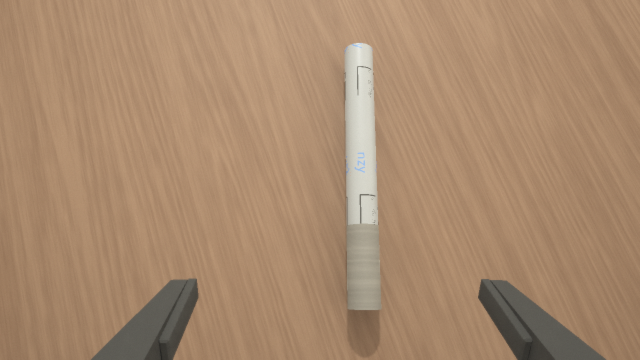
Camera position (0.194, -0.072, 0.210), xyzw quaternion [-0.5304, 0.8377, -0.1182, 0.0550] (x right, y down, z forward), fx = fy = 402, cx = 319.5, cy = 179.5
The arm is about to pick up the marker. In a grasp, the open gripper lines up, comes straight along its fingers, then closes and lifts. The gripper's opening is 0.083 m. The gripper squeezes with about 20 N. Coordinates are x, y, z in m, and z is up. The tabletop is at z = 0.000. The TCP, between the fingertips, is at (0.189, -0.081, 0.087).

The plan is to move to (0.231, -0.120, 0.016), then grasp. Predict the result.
It slips out of the fingers as they lift.

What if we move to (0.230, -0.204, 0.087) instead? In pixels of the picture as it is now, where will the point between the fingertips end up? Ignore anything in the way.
(596, 27)

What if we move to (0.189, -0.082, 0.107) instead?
(352, 285)

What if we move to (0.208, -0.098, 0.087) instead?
(362, 208)

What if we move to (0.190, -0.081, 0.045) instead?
(330, 284)
